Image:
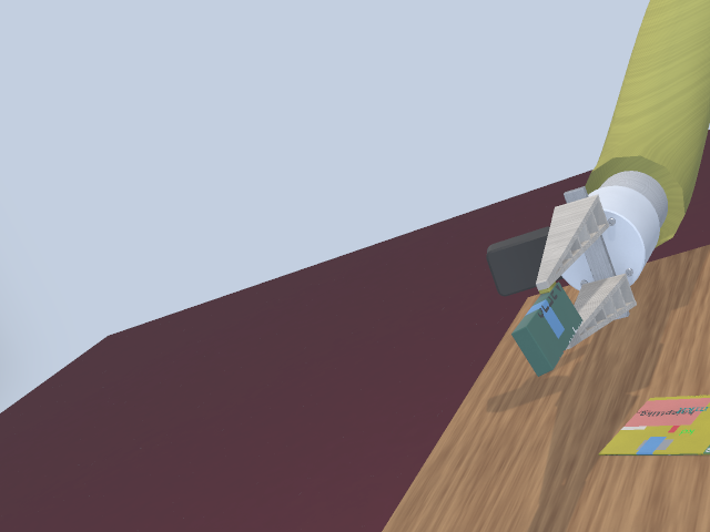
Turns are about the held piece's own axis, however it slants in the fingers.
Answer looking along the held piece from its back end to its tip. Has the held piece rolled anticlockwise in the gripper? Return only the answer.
no
